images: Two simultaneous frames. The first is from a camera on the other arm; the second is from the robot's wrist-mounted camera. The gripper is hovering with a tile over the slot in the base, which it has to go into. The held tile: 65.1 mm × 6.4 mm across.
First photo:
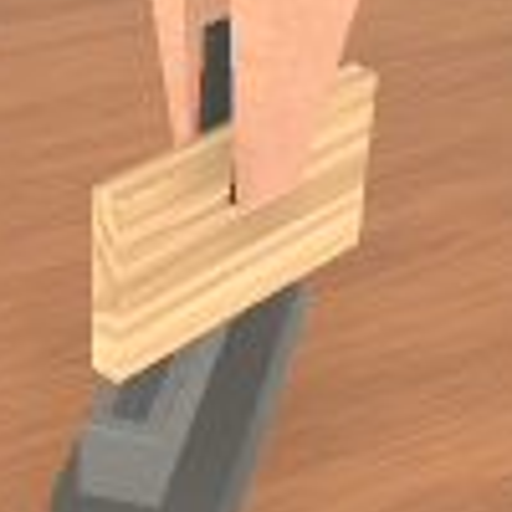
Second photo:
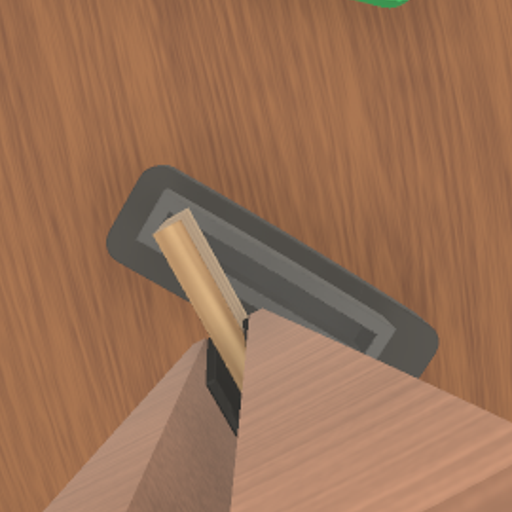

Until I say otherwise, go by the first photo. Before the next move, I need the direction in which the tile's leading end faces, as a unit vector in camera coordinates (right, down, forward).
[-0.05, 0.79, 0.61]
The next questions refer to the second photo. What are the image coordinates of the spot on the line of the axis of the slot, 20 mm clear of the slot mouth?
[276, 300]
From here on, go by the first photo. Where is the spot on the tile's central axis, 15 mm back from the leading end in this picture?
[236, 236]
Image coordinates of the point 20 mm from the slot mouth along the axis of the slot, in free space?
[176, 228]
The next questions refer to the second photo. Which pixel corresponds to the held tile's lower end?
[238, 324]
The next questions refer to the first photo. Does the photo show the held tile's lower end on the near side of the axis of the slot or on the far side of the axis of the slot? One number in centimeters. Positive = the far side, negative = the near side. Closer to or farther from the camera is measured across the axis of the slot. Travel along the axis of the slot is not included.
-0.5
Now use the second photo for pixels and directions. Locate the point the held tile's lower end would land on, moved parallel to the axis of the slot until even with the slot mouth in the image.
[237, 318]
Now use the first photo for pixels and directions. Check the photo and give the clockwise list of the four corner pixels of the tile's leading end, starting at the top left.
[93, 367], [334, 230], [358, 243], [117, 384]
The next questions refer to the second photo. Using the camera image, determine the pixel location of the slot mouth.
[269, 284]
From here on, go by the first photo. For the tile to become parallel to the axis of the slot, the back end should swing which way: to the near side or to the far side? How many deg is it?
0 degrees
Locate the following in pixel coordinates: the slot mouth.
[172, 314]
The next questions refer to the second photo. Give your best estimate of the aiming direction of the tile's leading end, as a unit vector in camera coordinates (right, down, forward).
[0.00, -0.27, 0.96]
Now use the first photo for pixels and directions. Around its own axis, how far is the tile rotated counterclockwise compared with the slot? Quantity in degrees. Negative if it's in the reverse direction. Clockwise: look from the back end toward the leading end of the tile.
-31
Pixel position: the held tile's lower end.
[232, 302]
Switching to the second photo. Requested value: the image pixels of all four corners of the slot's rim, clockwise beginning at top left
[169, 212], [377, 334], [363, 355], [156, 234]
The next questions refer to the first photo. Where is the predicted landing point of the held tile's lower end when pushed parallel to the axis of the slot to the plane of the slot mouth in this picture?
[230, 334]
